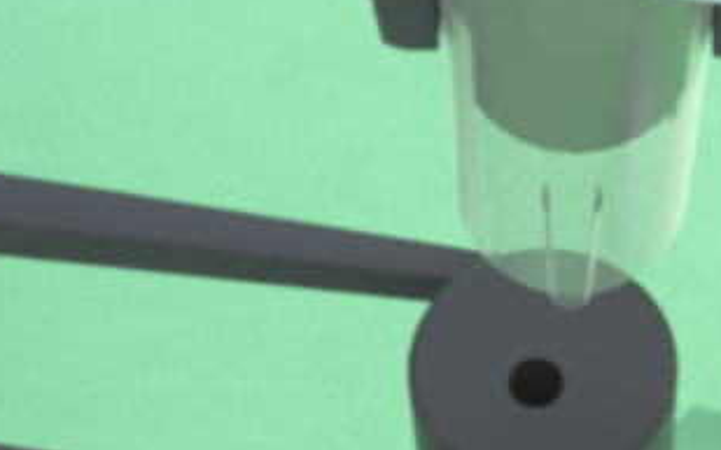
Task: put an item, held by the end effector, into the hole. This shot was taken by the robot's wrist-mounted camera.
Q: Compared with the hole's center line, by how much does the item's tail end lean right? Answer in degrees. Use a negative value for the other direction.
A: 1
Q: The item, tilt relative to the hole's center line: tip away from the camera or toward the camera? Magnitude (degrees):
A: away, 10°
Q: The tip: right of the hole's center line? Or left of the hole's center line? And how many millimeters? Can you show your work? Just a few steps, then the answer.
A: Tip at (569, 287), hole at (535, 382)
Gap along the axis ≈ 13.8 mm
Pushed straight in, it lands at (570, 359)
Its miss has a component of 35.6 px right
Scale that way ≈ 9.99 px/mm
Offset = 35.6 / 9.99 = 3.6 mm
Answer: right, 3.6 mm
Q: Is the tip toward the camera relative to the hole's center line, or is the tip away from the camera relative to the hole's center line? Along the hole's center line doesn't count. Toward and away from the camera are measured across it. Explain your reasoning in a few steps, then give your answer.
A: Tip at (569, 287), hole at (535, 382)
Gap along the axis ≈ 13.8 mm
Pushed straight in, it lands at (570, 359)
Its miss has a component of 21.7 px away from the camera
Scale that way ≈ 8.97 px/mm
Offset = 21.7 / 8.97 = 2.4 mm
Answer: away
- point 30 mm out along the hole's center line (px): (529, 216)
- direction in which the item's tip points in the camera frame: [-0.02, 0.54, 0.84]
